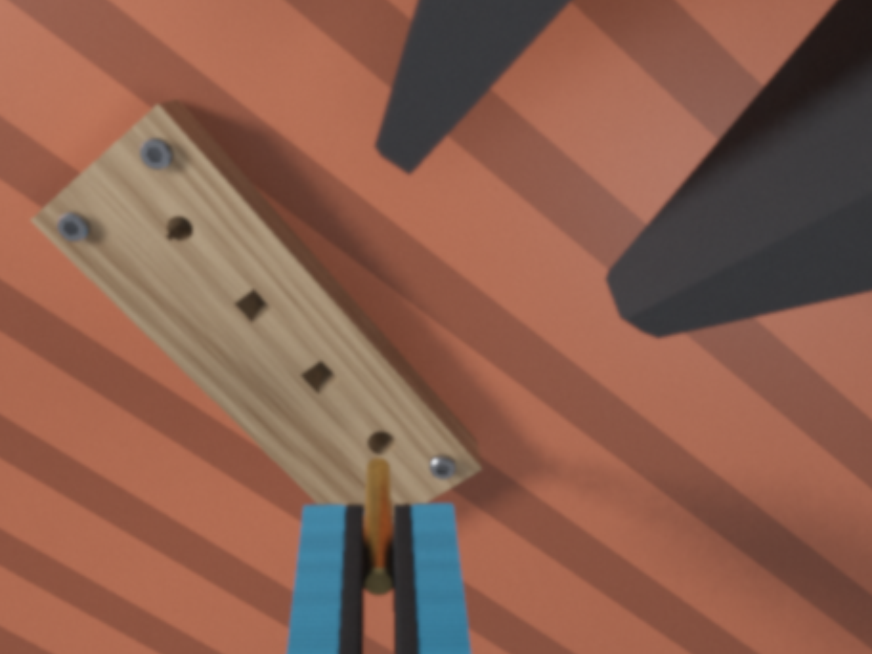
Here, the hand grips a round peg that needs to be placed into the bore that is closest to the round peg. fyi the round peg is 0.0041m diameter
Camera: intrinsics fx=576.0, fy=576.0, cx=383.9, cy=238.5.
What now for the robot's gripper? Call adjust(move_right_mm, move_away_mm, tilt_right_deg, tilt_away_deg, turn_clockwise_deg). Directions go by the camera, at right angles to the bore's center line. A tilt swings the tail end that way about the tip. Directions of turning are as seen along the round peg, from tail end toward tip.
adjust(0.4, 2.6, -2, 10, 0)
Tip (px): (378, 467)
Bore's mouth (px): (381, 443)
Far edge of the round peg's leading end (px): (377, 478)
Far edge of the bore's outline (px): (380, 455)
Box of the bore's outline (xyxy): [367, 431, 396, 455]
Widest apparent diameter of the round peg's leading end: 24 px
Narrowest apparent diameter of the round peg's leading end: 22 px
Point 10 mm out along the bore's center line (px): (379, 481)
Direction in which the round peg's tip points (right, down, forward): [-0.01, -0.17, 0.99]
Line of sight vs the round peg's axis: 31°
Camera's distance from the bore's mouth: 11.7 cm
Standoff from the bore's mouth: 9.6 mm
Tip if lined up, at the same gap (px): (379, 479)
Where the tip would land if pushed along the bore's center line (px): (380, 431)
